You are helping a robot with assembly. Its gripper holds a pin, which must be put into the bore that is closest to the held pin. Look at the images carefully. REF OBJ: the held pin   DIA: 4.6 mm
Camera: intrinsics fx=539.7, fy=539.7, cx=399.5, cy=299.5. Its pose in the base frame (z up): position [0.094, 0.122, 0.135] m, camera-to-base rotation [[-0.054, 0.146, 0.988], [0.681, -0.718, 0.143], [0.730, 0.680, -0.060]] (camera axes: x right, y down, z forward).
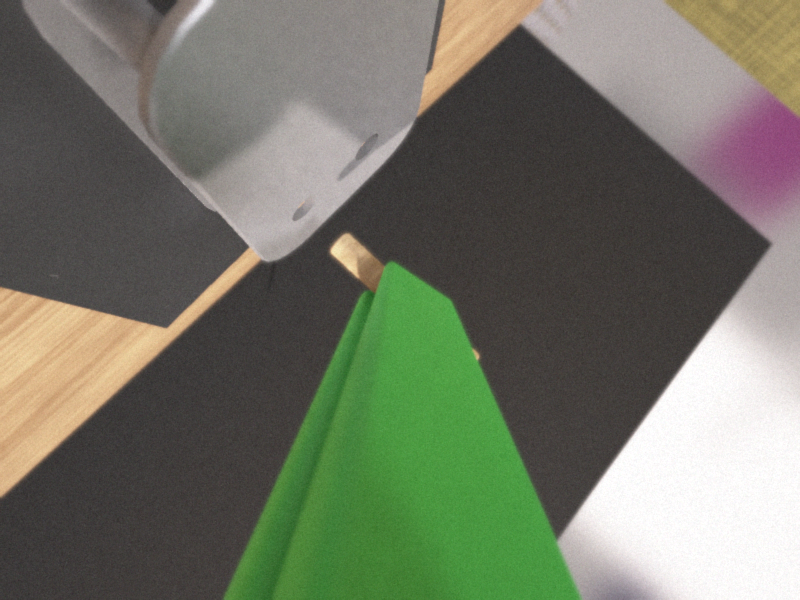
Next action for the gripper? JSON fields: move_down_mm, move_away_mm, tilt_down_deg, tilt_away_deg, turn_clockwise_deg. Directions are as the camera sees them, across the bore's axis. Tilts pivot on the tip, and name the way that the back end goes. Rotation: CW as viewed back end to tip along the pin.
{"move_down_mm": -0.3, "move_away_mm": -0.1, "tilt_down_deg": 0, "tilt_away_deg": 0, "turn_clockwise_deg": 0}

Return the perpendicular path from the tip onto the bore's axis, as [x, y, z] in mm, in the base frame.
[-0.2, 0.3, 0.0]

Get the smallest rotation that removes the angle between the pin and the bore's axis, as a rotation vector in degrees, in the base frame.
[0, 0, 0]
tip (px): (338, 242)
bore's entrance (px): (304, 208)
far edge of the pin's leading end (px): (340, 244)
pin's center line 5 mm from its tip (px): (359, 261)

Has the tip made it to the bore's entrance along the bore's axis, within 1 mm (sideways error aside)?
no
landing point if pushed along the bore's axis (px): (303, 209)
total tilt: 0°
